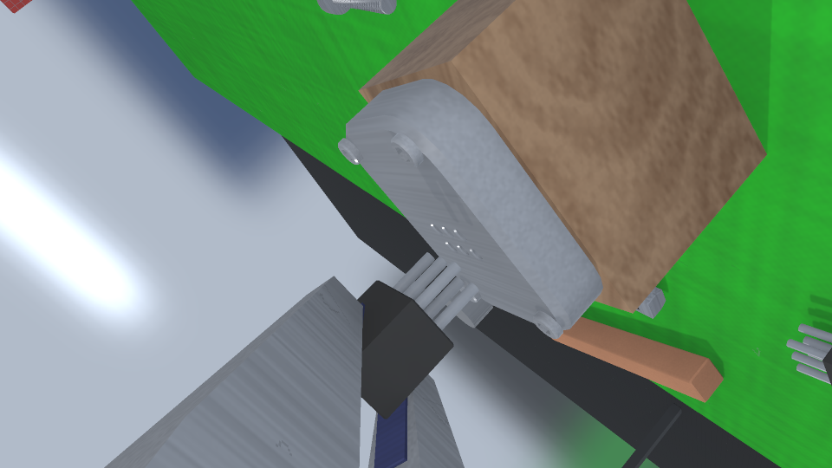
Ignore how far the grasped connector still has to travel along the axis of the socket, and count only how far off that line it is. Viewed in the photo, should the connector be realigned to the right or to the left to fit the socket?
Left

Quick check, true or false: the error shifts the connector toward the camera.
True

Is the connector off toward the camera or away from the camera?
toward the camera
